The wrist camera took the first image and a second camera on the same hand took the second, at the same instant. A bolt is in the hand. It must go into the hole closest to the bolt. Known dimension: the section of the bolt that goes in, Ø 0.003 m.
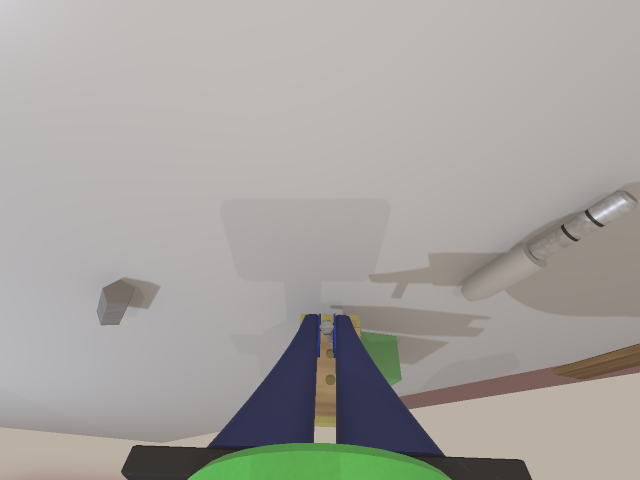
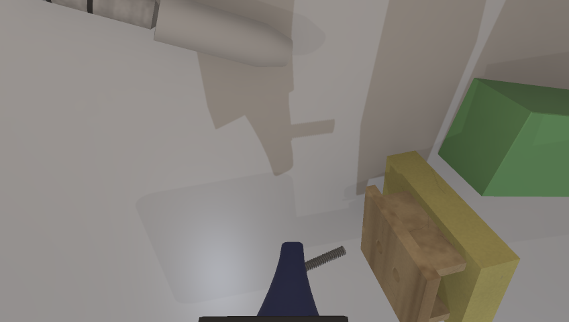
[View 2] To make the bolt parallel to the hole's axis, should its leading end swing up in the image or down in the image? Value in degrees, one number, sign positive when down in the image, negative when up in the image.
10

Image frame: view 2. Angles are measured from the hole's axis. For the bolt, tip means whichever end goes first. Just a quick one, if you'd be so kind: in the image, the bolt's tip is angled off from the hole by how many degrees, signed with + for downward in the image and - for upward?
-10°

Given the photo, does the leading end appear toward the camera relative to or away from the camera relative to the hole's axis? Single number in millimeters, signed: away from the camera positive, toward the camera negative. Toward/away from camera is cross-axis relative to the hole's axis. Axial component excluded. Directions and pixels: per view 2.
1
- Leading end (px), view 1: [332, 341]
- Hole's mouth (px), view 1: [330, 353]
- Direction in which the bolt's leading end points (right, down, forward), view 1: [0.13, 0.52, 0.84]
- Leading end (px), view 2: [344, 250]
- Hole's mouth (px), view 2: [379, 246]
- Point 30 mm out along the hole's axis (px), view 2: [284, 269]
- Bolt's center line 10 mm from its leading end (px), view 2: [314, 263]
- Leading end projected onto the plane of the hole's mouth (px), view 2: [377, 242]
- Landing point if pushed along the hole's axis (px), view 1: [331, 350]
